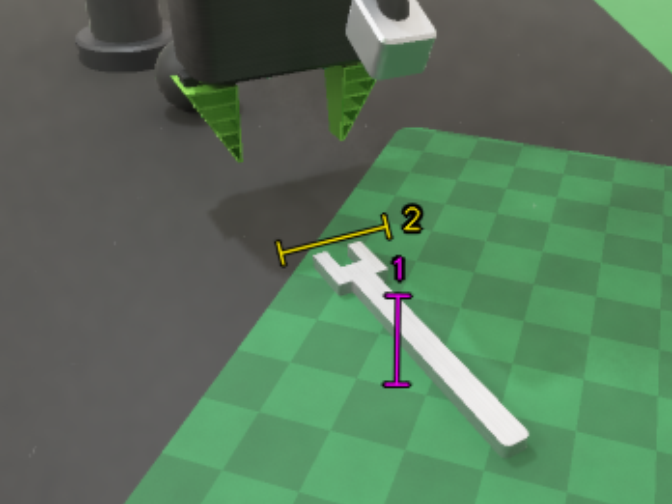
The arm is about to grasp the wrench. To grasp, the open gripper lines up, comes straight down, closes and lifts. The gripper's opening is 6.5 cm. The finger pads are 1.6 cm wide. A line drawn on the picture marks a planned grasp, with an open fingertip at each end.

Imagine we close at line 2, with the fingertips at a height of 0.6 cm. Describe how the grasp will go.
The fingers miss it, and close on air.
